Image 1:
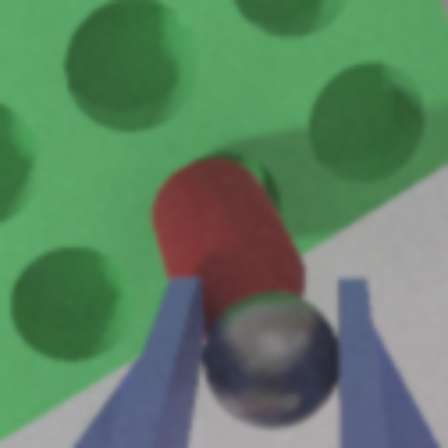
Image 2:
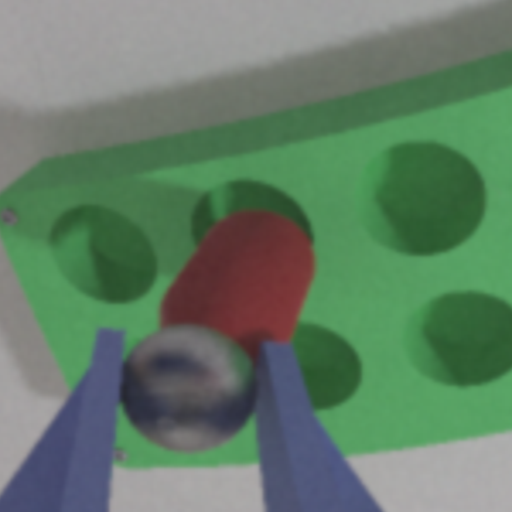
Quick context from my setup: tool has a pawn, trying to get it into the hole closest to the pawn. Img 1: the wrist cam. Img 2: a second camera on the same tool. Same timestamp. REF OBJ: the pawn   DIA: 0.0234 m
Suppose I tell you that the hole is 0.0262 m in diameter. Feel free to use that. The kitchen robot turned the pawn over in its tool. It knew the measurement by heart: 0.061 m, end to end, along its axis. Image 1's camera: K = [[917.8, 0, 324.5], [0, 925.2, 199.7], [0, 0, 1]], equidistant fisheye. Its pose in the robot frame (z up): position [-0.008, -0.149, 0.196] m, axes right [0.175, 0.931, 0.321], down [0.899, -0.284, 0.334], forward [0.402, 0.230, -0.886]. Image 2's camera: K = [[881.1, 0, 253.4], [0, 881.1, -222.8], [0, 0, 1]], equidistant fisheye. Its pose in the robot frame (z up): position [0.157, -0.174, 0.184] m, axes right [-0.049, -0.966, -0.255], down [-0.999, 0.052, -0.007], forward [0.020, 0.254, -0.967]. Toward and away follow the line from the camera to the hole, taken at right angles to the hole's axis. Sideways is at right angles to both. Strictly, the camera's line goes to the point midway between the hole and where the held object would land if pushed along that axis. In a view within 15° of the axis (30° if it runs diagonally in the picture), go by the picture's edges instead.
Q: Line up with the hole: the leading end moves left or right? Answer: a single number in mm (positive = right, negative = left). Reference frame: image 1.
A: 1.7

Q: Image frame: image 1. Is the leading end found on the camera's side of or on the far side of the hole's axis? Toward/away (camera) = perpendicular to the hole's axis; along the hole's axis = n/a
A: Camera's side

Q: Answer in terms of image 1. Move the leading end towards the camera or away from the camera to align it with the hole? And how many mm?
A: 3.9 mm away

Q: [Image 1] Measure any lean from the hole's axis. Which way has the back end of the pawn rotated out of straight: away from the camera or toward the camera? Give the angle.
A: Away from the camera, 5°

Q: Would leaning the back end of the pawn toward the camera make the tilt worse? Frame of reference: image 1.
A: No

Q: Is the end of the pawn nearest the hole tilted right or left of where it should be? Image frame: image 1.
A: right

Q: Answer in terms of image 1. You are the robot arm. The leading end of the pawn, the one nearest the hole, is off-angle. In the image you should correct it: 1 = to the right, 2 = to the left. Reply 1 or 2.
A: 2

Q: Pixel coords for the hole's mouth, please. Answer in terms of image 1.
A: (220, 214)

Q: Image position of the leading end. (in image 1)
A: (209, 212)

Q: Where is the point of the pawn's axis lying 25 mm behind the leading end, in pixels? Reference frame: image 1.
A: (235, 275)

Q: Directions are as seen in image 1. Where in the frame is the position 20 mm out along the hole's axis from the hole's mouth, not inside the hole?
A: (244, 252)

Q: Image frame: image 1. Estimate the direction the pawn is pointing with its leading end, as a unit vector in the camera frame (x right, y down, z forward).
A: [-0.29, -0.43, 0.85]

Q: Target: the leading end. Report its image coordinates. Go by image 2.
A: (258, 260)

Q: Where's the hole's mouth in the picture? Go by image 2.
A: (251, 234)

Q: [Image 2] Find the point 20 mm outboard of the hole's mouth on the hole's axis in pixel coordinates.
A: (223, 282)

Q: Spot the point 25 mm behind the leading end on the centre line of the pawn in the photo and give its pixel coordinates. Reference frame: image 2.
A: (228, 315)

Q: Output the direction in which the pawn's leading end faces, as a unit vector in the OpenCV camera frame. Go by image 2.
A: [0.22, 0.11, 0.97]

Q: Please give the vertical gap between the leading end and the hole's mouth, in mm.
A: 4.8

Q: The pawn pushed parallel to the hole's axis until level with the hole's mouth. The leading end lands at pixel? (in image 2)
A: (264, 248)

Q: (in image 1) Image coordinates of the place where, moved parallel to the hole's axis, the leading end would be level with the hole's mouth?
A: (204, 203)

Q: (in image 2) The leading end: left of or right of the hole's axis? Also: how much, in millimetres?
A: 3.9 mm right
